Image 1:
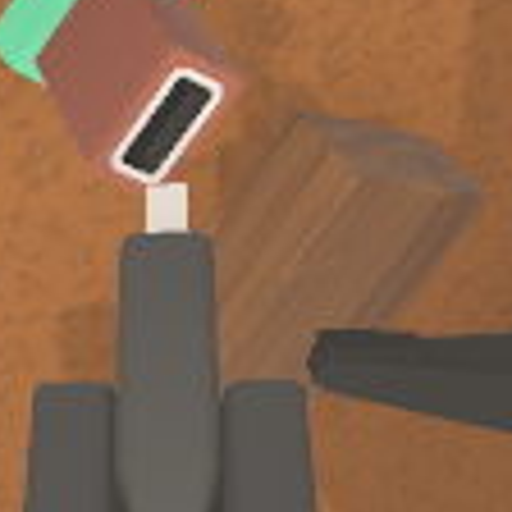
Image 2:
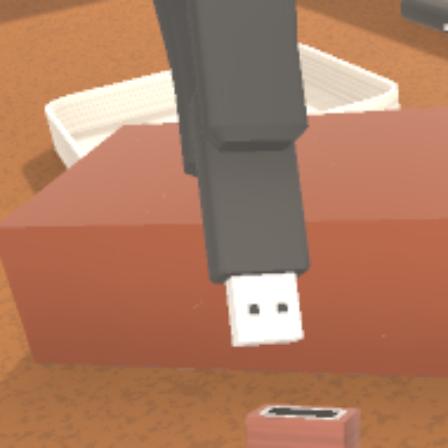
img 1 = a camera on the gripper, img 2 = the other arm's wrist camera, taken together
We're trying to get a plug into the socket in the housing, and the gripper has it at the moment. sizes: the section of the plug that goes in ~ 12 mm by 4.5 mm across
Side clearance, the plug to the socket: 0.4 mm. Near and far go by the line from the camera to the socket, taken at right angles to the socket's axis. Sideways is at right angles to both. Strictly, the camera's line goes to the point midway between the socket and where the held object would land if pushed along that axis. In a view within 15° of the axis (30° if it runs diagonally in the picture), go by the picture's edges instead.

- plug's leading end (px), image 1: (168, 227)
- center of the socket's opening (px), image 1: (166, 126)
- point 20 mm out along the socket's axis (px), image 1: (224, 222)
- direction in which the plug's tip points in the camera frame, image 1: [0.00, -0.54, 0.84]
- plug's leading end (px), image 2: (268, 342)
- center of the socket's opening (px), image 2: (302, 412)
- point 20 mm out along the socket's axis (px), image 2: (300, 300)
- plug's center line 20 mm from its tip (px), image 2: (254, 233)
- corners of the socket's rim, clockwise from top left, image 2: (264, 413), (274, 407), (341, 411), (332, 418)
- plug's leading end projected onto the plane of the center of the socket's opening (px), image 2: (269, 410)
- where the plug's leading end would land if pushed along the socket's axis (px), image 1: (135, 167)
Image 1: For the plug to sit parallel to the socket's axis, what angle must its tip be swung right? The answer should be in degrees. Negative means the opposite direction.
-16.1
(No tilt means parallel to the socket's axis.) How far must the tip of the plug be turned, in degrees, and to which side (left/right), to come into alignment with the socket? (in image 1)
16.1 degrees, left
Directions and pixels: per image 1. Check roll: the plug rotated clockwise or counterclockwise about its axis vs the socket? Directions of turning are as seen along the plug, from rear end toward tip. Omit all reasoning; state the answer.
counterclockwise
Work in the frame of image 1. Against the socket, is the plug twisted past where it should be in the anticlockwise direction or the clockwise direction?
anticlockwise
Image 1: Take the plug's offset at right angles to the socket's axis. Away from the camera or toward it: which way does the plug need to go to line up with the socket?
toward
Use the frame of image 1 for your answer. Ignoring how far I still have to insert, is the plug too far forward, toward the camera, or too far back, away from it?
It's too far back.
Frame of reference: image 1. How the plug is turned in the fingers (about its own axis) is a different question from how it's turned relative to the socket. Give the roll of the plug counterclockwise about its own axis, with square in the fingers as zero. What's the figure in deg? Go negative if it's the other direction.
1.3
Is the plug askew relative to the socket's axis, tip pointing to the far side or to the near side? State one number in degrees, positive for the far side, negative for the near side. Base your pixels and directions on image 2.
-16.6
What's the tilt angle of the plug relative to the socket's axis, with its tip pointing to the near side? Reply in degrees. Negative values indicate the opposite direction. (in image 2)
16.6
